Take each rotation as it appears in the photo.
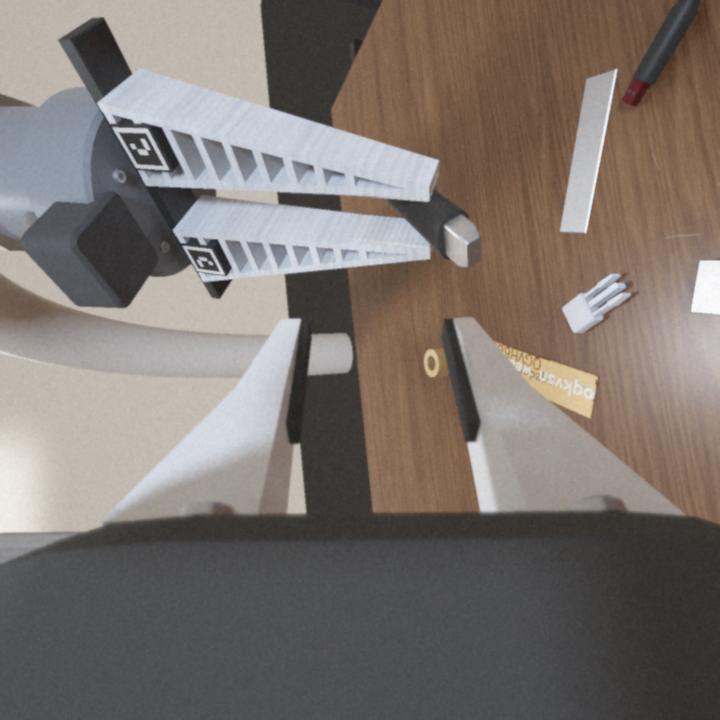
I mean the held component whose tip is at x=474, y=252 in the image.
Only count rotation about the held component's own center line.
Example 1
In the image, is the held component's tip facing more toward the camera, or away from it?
toward
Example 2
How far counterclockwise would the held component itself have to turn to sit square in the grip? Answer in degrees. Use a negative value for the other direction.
-5
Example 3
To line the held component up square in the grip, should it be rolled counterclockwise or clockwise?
clockwise
